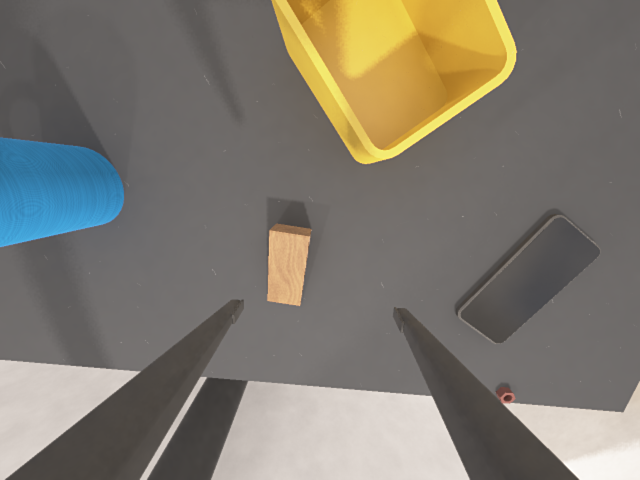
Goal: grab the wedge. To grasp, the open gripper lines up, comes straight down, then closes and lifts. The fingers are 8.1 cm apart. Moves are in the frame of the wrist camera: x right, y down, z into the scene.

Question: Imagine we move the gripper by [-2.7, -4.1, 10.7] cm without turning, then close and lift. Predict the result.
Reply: It's held firmly, and lifts cleanly.

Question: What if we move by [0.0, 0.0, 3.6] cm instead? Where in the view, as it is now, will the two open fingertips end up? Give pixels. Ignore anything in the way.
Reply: [260, 290] and [377, 296]

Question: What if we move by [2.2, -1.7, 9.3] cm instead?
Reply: [298, 258] and [386, 263]

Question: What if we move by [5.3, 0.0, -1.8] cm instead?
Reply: [344, 314] and [518, 323]

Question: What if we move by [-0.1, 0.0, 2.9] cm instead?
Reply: [255, 291] and [377, 297]
